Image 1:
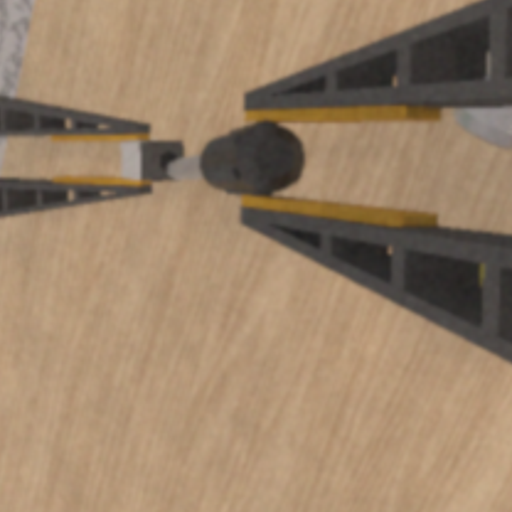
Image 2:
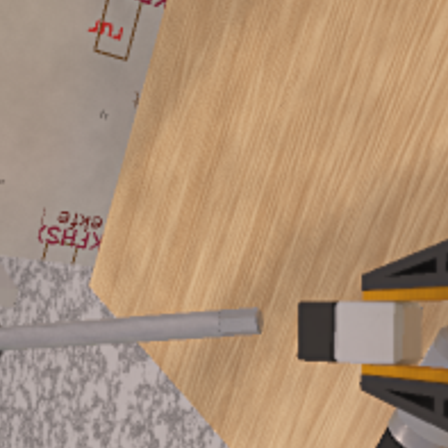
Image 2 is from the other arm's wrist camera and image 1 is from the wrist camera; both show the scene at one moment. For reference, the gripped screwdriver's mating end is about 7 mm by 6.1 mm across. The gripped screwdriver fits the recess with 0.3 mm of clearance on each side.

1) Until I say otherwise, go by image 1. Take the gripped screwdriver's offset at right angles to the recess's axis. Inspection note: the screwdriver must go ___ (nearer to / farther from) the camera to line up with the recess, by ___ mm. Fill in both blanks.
Farther from, 3.3 mm

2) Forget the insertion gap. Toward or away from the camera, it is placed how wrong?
Too much toward the camera

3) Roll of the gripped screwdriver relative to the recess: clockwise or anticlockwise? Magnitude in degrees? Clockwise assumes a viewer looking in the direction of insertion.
Hard to tell from this view: probably between 22° clockwise and 12° anticlockwise. I'd look again from closer, or from another side.

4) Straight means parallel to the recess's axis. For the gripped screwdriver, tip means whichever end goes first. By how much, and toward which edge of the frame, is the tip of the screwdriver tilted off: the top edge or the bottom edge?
2° toward the bottom edge

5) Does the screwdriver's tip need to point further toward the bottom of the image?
No

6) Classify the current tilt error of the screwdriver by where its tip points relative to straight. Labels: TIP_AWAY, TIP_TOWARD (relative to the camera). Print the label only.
TIP_AWAY

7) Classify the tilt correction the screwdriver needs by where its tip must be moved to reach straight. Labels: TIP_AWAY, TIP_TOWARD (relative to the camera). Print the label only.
TIP_TOWARD
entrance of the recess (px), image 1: (168, 161)
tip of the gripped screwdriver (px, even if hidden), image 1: (177, 169)
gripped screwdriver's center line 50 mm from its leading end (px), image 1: (204, 166)
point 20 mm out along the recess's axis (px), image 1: (197, 163)
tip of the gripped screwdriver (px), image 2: (260, 320)
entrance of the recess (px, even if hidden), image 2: (311, 331)
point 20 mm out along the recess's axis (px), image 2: (244, 329)
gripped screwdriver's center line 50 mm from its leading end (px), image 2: (82, 333)
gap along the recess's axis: 12.5 mm
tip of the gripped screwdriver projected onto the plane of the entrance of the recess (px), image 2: (303, 321)
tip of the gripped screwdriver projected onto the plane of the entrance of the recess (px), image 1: (159, 168)
